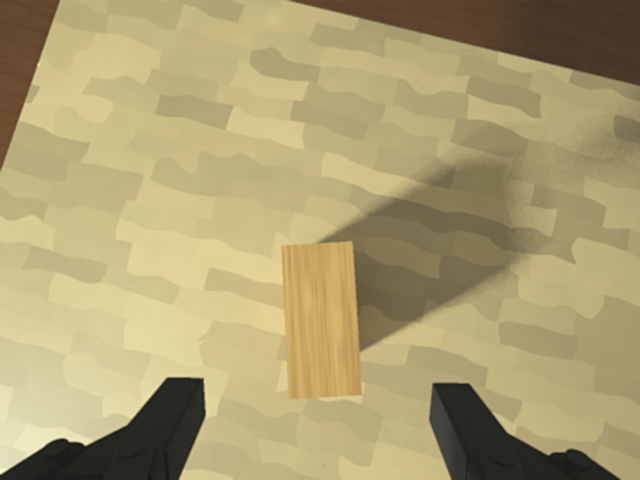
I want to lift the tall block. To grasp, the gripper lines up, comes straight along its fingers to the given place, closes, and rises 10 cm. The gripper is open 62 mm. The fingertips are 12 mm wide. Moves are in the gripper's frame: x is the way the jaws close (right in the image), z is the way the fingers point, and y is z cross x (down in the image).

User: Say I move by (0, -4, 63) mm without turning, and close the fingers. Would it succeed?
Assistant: No

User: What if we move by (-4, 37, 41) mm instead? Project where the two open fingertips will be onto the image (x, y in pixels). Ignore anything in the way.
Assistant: (230, 412) and (386, 415)

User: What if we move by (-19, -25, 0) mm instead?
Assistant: (127, 311) and (366, 316)

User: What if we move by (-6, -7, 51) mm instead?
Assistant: (226, 301) and (383, 304)

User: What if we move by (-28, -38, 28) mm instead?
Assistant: (135, 236) and (328, 240)

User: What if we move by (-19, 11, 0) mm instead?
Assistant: (142, 429) and (361, 433)

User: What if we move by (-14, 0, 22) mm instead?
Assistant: (180, 353) and (369, 357)

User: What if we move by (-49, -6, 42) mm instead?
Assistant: (104, 310) and (270, 313)

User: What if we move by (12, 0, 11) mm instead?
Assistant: (254, 375) and (460, 379)
